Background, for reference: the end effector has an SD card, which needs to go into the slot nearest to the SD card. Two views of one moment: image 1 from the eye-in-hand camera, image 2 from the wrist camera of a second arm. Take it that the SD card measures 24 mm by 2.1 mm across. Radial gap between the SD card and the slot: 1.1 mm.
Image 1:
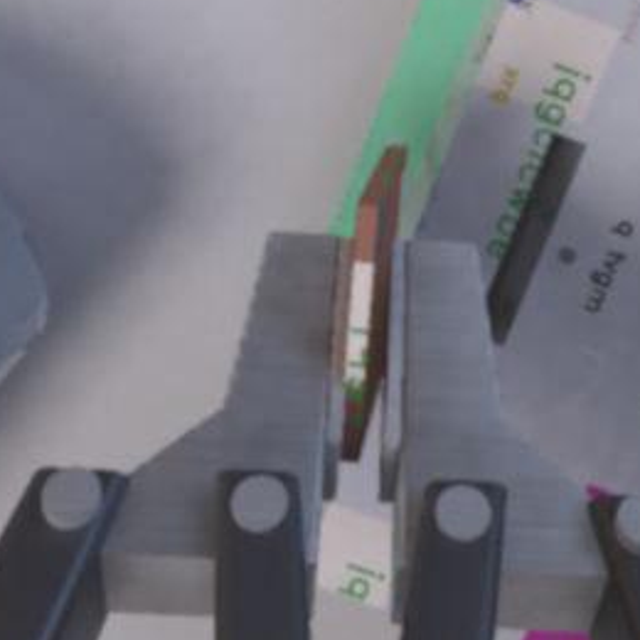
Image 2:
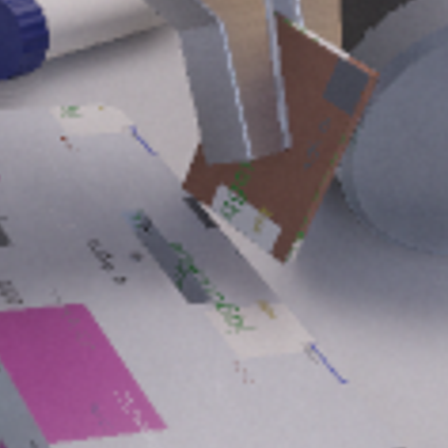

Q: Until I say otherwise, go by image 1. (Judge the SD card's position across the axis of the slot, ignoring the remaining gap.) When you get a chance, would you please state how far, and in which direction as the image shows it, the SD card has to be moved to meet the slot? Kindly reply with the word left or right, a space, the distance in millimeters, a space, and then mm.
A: right 16 mm

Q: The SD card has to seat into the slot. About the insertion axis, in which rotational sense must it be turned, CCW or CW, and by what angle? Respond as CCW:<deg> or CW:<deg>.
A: CW:17

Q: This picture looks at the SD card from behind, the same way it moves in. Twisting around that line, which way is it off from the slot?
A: Counterclockwise.

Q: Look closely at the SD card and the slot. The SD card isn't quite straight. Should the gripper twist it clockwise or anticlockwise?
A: clockwise

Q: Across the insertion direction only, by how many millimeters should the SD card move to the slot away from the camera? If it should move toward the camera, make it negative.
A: +4 mm

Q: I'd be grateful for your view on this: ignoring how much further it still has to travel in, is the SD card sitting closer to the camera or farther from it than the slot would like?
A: closer

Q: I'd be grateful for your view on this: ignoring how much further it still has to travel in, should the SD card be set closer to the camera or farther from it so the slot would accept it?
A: farther

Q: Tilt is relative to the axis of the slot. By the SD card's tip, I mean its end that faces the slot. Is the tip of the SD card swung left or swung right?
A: It's swung right.

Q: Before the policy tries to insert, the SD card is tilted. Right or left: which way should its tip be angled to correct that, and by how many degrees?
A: Left, 6 degrees

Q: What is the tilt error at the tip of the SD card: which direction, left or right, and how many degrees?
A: Right, 6°

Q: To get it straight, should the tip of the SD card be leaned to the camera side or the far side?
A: Lean it 4° to the camera side.
